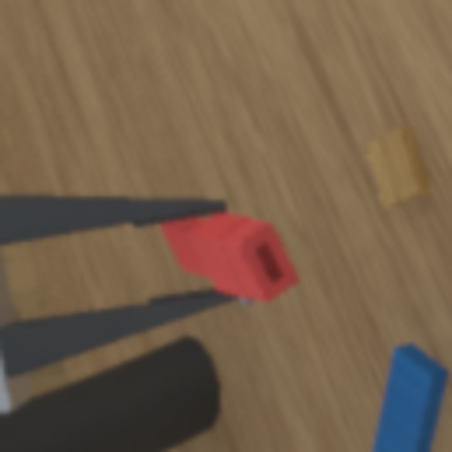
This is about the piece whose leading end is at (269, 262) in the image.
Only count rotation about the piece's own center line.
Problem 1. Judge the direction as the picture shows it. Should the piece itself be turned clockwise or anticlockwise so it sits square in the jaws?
Clockwise
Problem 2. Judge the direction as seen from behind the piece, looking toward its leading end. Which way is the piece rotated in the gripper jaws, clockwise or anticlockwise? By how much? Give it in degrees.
19° clockwise
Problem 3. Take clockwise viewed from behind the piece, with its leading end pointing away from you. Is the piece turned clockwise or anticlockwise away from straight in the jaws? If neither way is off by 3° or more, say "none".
Clockwise
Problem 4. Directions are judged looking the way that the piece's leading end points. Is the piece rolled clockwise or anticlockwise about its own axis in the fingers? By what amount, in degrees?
19° clockwise
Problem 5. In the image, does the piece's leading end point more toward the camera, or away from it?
Toward
